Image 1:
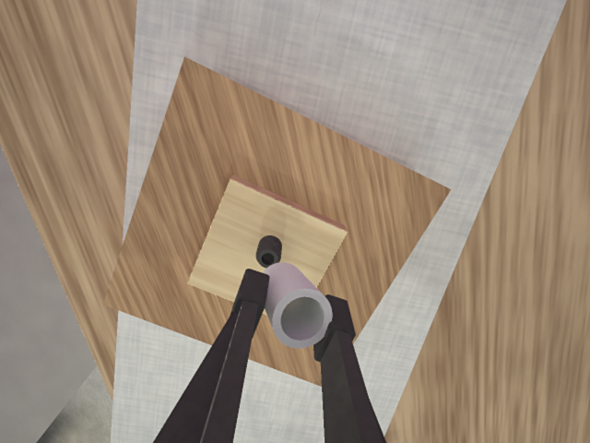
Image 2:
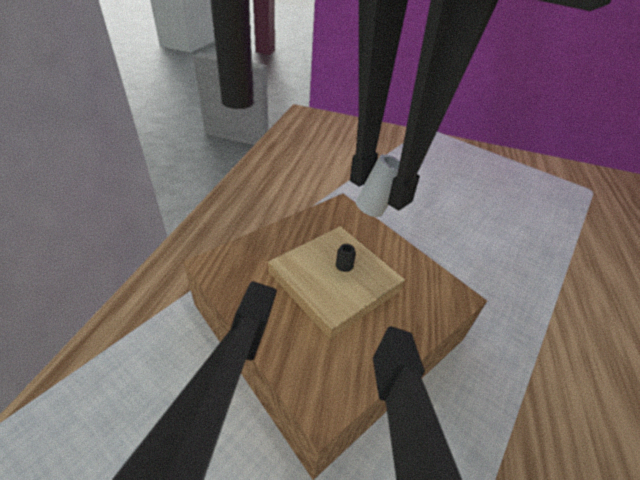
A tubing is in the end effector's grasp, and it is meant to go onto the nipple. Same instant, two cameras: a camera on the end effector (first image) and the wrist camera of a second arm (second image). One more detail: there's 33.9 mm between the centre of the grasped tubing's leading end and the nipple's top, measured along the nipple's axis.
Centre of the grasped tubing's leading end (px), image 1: (281, 285)
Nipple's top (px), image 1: (267, 259)

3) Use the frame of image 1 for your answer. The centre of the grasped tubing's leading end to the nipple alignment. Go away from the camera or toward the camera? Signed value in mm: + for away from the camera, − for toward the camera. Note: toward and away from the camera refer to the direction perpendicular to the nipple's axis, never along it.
+6

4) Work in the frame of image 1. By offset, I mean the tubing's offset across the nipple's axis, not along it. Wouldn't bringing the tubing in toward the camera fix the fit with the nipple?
No
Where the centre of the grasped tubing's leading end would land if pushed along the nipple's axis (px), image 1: (283, 250)
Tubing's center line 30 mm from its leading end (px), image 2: (393, 165)
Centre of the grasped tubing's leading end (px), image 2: (369, 207)
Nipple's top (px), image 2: (347, 248)
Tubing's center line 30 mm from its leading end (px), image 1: (301, 317)
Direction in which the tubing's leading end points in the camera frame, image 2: [-0.38, 0.73, 0.57]
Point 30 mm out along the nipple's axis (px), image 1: (262, 291)
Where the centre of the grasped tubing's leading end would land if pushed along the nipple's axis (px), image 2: (360, 248)

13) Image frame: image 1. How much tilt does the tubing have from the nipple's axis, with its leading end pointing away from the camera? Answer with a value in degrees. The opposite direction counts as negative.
+13
